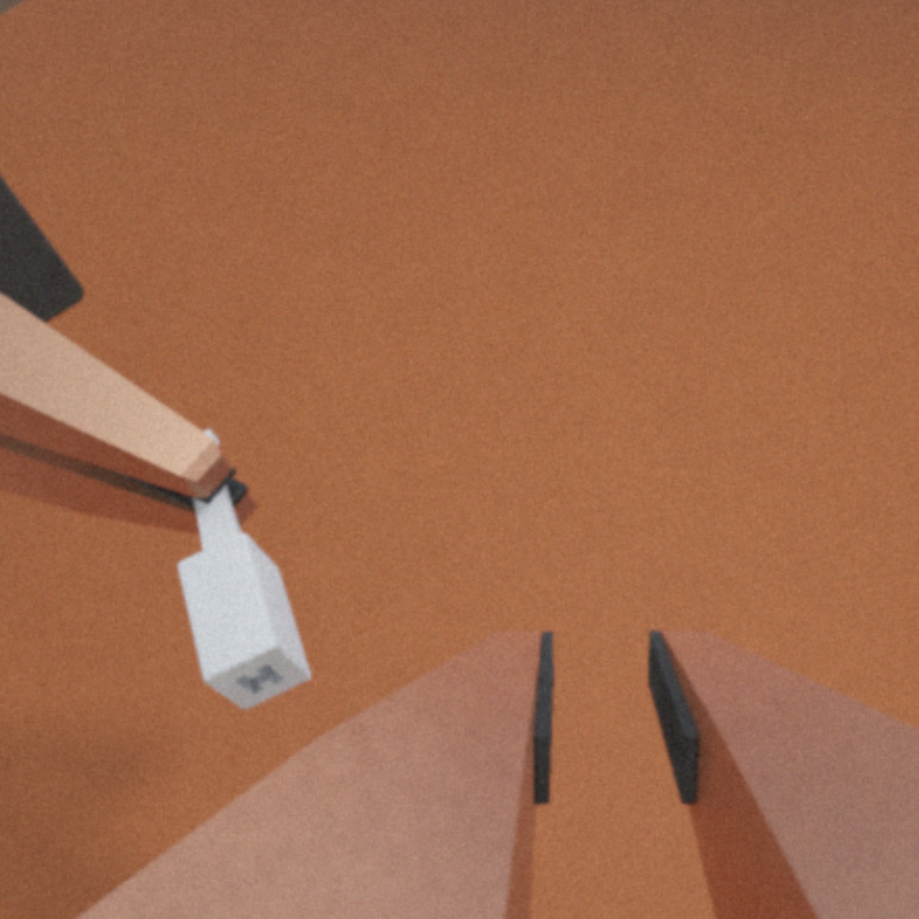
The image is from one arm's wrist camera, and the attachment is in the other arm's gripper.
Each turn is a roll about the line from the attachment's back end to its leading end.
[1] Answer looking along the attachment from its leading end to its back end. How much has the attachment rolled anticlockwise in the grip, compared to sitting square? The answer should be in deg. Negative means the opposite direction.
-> +5
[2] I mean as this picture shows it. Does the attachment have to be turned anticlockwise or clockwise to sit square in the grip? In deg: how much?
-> 5 degrees clockwise
